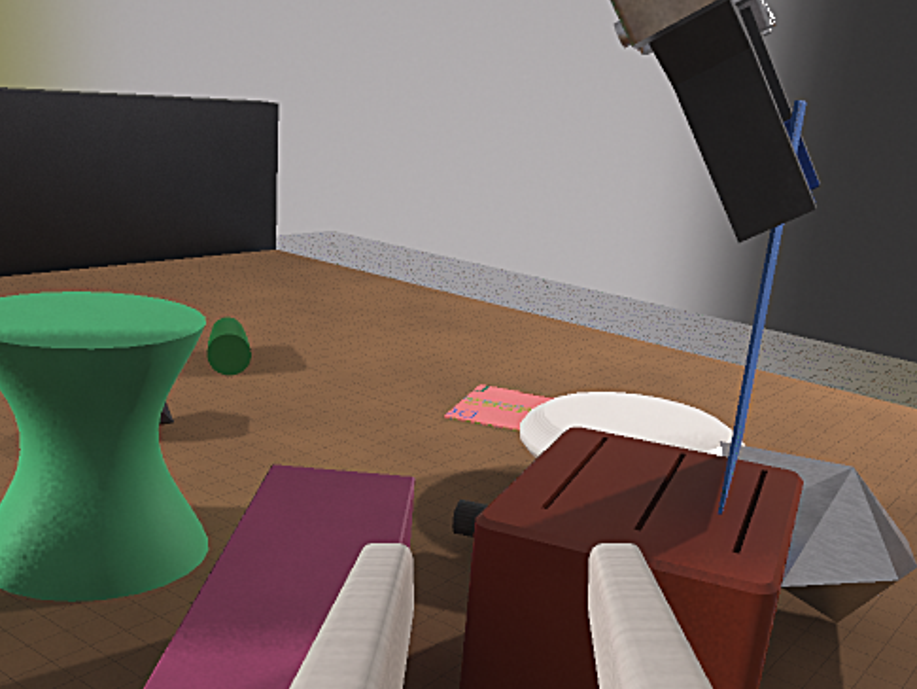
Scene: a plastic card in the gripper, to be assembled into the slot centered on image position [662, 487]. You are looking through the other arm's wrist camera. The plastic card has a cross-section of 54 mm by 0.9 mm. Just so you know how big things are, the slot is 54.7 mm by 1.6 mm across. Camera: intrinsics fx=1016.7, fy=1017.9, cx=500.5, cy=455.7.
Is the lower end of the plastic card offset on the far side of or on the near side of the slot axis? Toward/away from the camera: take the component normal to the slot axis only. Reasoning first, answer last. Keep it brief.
Tip at [730, 474], slot at [662, 487]
Gap along the axis ≈ 2.2 mm
Pushed straight in, it lands at [729, 482]
Its miss has a component of 16.5 px to the far side
Scale that way ≈ 1.47 px/mm
Offset = 16.5 / 1.47 = 11.2 mm
So: far side

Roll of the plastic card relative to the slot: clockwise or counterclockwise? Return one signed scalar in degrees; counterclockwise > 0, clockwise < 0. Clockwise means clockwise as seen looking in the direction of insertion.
+3
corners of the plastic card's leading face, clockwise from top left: [738, 442], [741, 443], [722, 512], [718, 512]
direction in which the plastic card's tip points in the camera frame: [-0.10, 0.93, 0.35]
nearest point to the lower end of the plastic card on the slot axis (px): [664, 479]
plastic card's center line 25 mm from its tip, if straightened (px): [749, 375]
